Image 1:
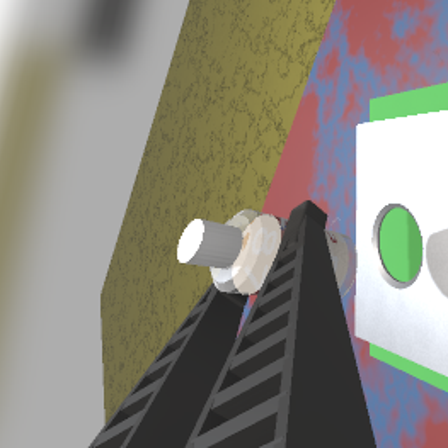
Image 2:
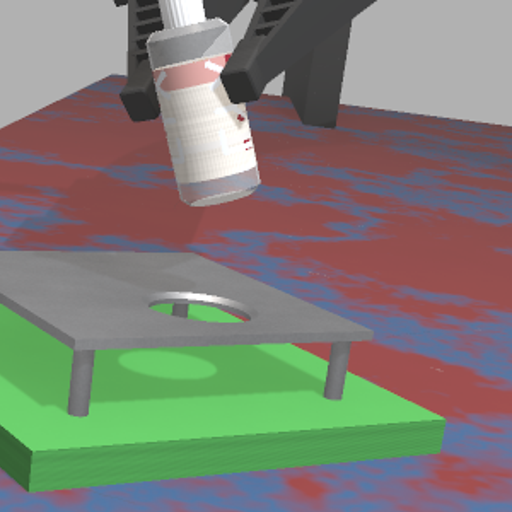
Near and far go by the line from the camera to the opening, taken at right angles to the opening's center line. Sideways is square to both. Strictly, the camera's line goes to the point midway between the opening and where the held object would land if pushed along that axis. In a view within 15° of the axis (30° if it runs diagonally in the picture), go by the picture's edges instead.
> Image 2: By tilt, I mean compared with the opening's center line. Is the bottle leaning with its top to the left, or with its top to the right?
Top to the left

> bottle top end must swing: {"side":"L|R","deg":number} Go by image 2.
{"side":"R","deg":20}

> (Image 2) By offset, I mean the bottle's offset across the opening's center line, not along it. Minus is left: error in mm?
1.9 mm

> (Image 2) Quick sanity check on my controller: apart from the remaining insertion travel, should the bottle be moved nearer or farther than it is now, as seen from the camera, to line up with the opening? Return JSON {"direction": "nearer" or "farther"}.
{"direction": "nearer"}
